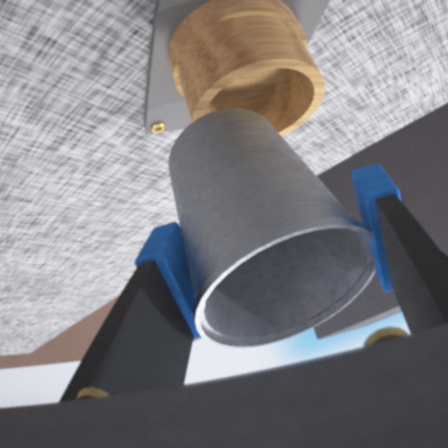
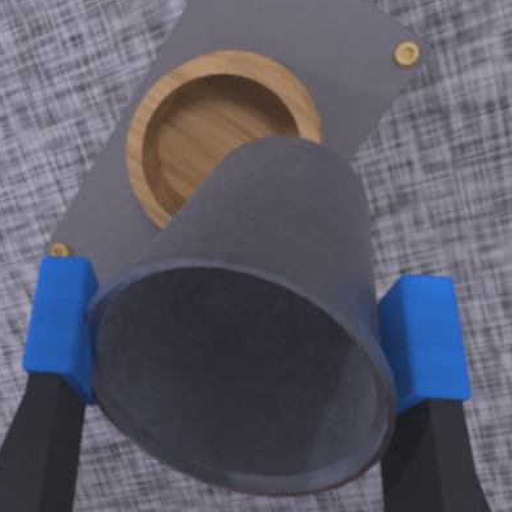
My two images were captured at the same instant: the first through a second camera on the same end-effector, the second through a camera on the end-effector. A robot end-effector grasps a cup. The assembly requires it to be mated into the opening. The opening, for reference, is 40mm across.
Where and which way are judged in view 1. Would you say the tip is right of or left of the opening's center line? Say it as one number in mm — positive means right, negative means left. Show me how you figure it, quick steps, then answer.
Tip at (223, 156), opening at (260, 108)
Gap along the axis ≈ 17.5 mm
Pushed straight in, it lands at (209, 114)
Its miss has a component of 49.7 px left
Scale that way ≈ 2.97 px/mm
Offset = 49.7 / 2.97 = 16.7 mm
Final answer: -16.7
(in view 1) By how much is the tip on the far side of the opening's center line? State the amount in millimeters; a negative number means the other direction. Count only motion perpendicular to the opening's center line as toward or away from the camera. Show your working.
Tip at (223, 156), opening at (260, 108)
Gap along the axis ≈ 17.5 mm
Pushed straight in, it lands at (209, 114)
Its miss has a component of 12.0 px closer to the camera
Scale that way ≈ 1.71 px/mm
Offset = 12.0 / 1.71 = 7.0 mm
Final answer: -7.0
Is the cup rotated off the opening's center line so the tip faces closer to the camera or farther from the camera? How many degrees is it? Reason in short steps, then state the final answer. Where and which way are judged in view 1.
If it were straight, the cup would be seen about 59° from end-on
It's seen about 41° from end-on
Its back end leans 59 - 41 = 18° closer to the camera, so its tip points farther from the camera
Final answer: Farther, 18 degrees
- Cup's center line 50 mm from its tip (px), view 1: (287, 284)
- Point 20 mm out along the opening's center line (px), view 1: (279, 155)
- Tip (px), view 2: (283, 211)
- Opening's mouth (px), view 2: (219, 157)
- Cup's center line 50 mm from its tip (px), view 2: (228, 375)
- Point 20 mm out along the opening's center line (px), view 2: (210, 170)
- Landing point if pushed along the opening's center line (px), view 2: (282, 195)
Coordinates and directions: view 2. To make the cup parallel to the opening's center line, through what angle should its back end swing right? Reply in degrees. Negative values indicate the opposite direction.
8
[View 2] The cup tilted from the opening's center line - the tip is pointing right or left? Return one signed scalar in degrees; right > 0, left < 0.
8
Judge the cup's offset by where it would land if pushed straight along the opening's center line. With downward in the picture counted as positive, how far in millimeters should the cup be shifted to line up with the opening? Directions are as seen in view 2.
-8.9 mm
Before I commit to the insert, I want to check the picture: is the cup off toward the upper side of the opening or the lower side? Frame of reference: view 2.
It's off toward the lower side in the picture.
